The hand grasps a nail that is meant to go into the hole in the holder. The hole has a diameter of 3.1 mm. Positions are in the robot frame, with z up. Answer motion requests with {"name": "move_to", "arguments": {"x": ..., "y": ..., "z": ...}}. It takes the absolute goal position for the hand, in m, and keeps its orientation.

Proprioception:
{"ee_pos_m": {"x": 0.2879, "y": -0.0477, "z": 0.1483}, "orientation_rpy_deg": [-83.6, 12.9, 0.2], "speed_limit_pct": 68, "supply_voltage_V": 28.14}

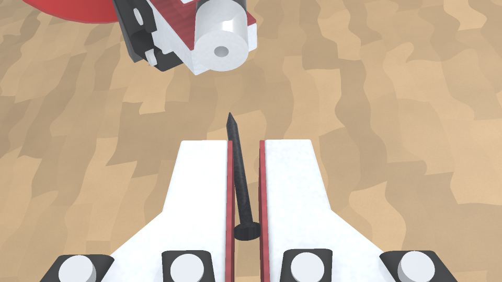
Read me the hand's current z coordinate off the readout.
0.1483 m
